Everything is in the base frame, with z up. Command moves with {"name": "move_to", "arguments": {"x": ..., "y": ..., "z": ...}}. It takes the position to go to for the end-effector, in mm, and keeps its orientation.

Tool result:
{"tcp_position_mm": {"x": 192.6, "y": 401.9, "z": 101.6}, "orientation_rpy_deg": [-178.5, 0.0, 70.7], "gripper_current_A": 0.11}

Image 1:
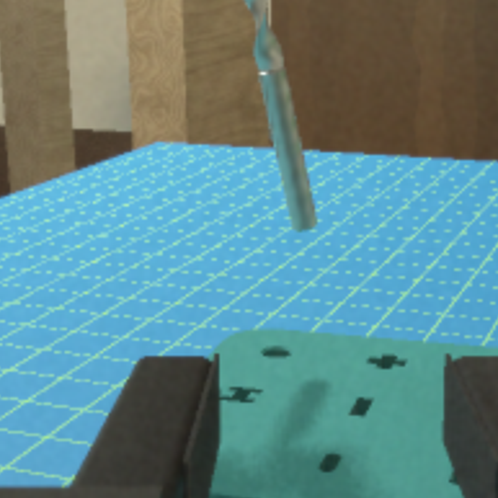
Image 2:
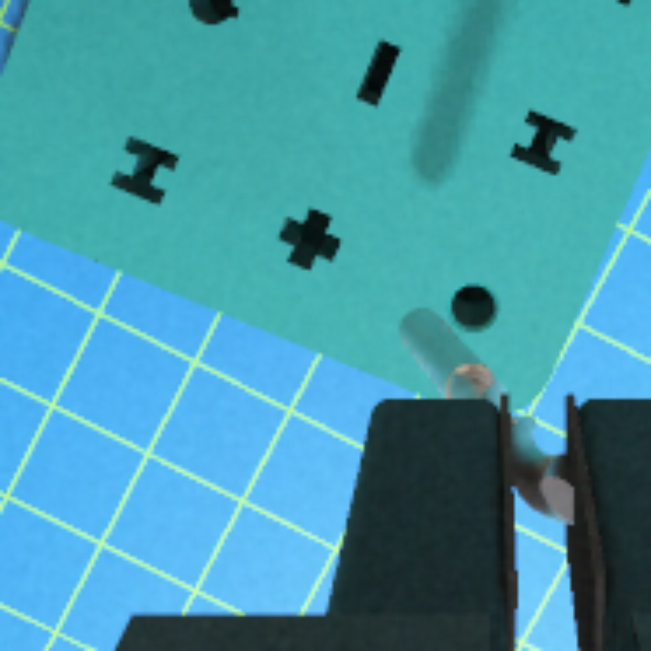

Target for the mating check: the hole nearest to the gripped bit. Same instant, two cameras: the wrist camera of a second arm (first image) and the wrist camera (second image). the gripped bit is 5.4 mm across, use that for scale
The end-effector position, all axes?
{"x": 192.6, "y": 401.9, "z": 101.6}

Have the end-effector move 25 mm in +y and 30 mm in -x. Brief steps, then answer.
Now at {"x": 192.6, "y": 401.9, "z": 101.6}
Move by {"x": -30.0, "y": 25.0, "z": 0.0}
x: 192.6 - 30.0 = 162.6
y: 401.9 + 25.0 = 426.9
z: 101.6 + 0.0 = 101.6
Answer: {"name": "move_to", "arguments": {"x": 162.6, "y": 426.9, "z": 101.6}}
